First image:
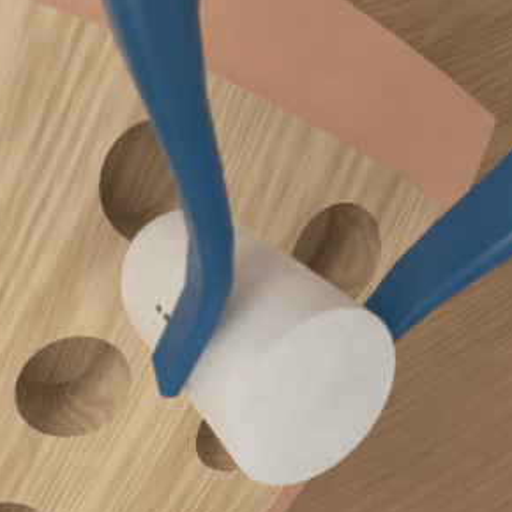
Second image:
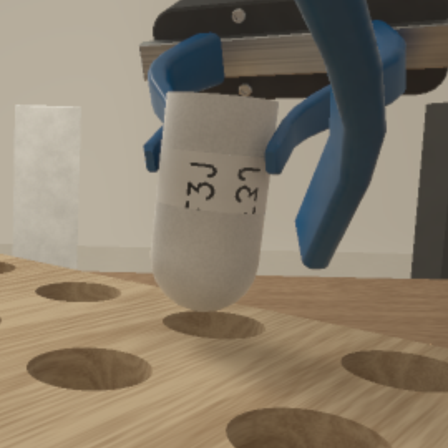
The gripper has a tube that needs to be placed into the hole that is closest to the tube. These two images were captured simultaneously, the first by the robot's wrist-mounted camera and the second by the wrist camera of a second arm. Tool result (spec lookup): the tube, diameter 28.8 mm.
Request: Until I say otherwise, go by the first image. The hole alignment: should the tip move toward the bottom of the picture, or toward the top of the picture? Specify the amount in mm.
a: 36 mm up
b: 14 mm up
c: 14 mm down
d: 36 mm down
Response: b
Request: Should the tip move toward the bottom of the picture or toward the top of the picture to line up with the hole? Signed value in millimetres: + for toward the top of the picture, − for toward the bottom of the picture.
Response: 14
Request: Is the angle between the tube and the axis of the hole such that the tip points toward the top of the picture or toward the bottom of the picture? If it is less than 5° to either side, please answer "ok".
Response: ok
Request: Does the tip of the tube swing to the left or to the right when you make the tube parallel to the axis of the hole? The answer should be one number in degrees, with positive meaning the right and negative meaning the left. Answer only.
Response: 3
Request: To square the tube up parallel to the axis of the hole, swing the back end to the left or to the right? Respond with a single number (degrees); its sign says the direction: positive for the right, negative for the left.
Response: -3
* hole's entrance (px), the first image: (164, 184)
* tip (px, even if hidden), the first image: (165, 257)
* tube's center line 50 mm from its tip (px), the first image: (294, 378)
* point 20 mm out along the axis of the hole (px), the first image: (201, 212)
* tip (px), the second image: (198, 308)
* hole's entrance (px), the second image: (213, 323)
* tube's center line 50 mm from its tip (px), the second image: (219, 123)
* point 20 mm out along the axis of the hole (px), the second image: (217, 255)
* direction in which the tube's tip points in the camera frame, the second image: [-0.09, 0.99, 0.13]
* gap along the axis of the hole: 8 mm
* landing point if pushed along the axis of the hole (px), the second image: (196, 335)
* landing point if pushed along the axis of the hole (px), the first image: (153, 245)
